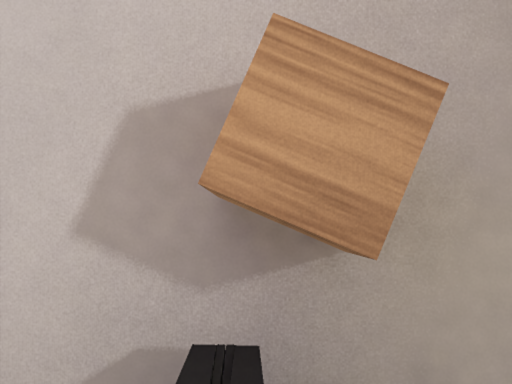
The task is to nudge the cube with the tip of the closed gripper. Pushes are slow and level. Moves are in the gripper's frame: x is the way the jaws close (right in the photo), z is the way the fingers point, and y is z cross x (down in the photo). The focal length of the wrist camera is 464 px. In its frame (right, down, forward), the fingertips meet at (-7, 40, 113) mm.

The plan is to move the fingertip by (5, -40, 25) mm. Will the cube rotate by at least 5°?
Yes
